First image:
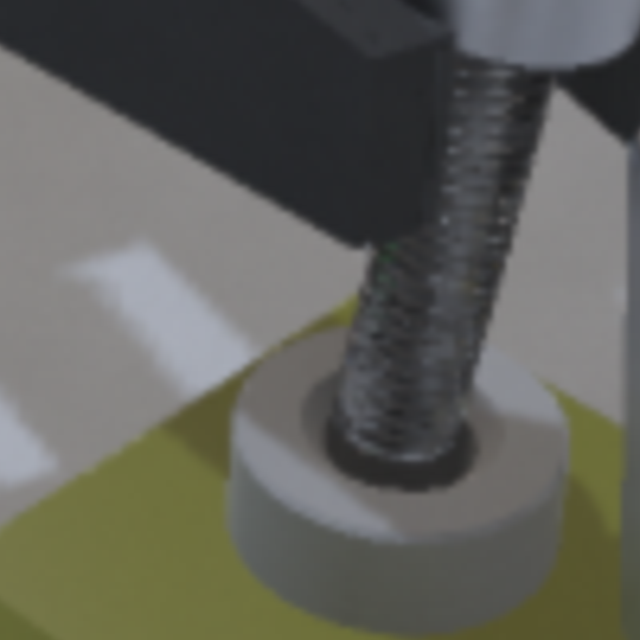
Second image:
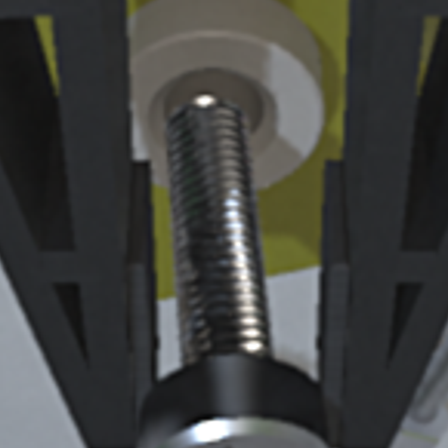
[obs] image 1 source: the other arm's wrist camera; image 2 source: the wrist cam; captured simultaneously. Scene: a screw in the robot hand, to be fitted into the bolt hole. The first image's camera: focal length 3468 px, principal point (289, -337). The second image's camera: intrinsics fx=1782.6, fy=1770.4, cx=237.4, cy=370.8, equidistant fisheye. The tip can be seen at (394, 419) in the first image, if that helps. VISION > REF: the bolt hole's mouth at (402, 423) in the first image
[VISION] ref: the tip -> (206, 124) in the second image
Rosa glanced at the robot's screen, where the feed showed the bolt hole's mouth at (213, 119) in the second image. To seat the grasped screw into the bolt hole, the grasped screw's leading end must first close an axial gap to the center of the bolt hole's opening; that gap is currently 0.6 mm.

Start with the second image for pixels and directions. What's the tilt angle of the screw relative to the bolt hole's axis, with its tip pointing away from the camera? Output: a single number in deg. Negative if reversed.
-6
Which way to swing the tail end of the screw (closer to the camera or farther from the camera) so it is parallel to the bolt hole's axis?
Closer
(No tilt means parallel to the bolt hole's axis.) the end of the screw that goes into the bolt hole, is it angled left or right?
left
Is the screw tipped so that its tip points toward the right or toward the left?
Its tip points toward the left.
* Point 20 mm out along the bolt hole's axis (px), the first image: (430, 148)
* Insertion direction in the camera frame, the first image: [-0.07, 0.89, 0.45]
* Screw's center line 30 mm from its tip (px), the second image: (229, 386)
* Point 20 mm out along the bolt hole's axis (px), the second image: (211, 270)
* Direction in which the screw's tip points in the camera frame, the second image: [-0.07, -0.81, 0.58]
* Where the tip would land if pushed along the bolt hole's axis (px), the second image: (206, 120)
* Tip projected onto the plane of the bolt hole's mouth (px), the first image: (394, 427)
